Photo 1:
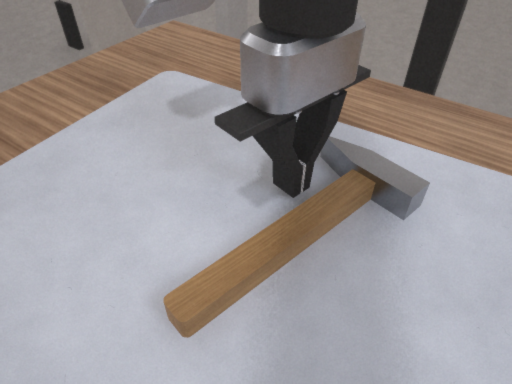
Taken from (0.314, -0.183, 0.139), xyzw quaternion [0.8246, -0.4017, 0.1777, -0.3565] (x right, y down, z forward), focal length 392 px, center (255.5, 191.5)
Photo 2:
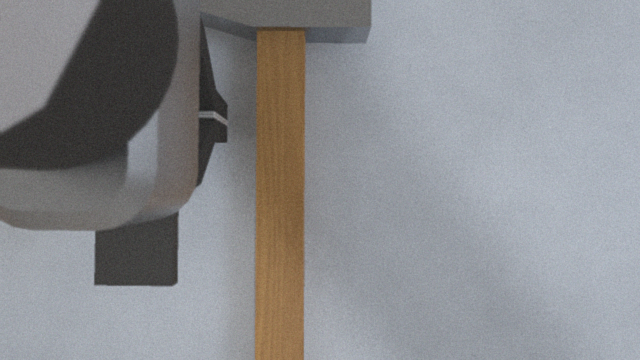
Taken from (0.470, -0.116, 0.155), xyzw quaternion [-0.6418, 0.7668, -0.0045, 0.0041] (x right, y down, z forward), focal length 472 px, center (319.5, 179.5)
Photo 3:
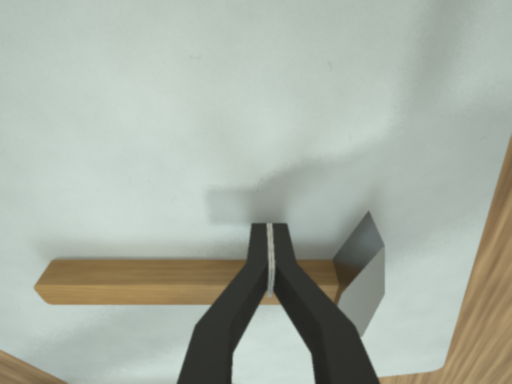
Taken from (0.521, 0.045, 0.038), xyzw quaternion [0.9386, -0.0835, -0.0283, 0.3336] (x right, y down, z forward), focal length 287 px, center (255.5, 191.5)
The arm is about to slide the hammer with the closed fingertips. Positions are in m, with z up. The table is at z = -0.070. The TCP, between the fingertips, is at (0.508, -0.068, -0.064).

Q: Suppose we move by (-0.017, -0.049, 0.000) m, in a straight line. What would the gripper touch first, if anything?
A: The hammer
